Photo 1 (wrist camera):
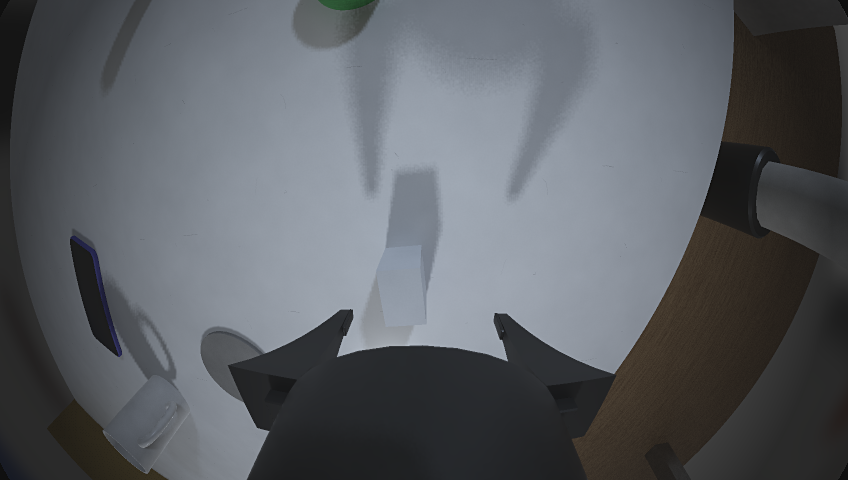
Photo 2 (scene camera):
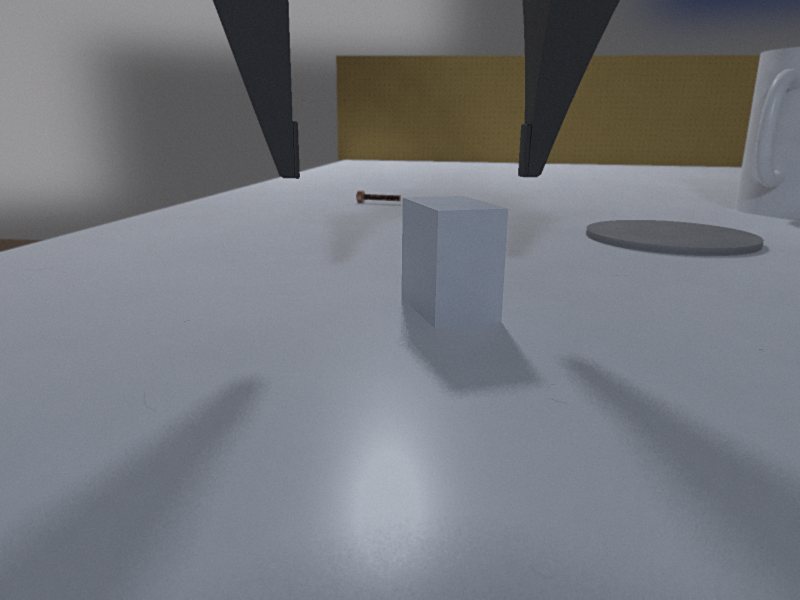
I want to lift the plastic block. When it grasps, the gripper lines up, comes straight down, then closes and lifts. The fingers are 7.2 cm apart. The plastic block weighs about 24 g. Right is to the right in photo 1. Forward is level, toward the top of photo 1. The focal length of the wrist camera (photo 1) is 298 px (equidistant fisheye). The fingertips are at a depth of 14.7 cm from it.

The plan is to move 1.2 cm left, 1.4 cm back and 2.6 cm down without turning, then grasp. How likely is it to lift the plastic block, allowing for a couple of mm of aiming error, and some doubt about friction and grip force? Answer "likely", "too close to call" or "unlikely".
too close to call

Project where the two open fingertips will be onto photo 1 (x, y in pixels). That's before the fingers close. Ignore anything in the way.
[346, 308] and [463, 313]

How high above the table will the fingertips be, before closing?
1.7 cm

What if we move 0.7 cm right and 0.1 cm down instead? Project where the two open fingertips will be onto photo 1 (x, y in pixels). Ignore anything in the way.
[366, 313] and [506, 315]

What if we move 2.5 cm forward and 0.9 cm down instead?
[352, 261] and [495, 264]

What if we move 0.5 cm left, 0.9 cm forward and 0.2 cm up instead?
[340, 299] and [486, 303]
